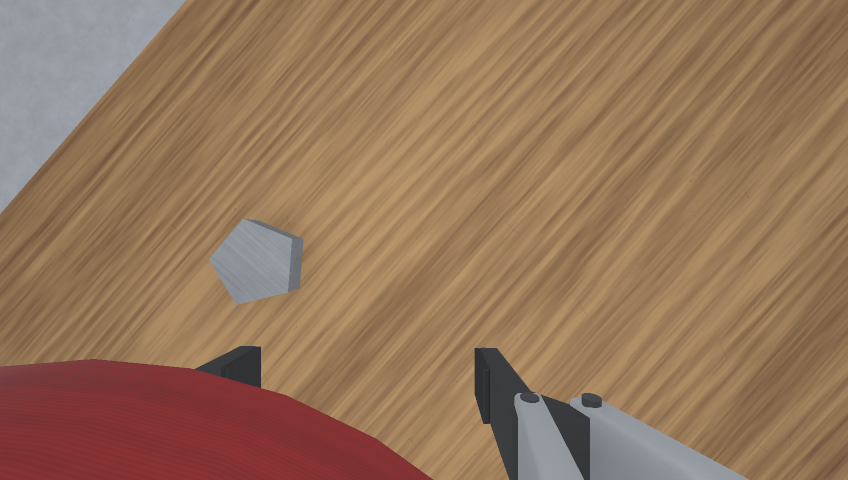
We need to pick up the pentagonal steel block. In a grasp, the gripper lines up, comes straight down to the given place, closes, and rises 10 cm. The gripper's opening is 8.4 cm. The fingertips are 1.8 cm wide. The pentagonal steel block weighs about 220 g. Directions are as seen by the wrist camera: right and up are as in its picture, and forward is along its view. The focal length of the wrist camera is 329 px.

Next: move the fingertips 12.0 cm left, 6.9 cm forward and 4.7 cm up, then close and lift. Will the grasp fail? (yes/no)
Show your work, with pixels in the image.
Open fingertips: (119, 246) and (257, 246)
Their height above the table: 1.1 cm
Way in: a finger hits the pentagonal steel block at (252, 232).
Answer: yes

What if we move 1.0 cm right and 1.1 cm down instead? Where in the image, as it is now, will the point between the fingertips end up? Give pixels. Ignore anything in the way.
(393, 398)

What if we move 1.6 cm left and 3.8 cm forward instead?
(348, 340)
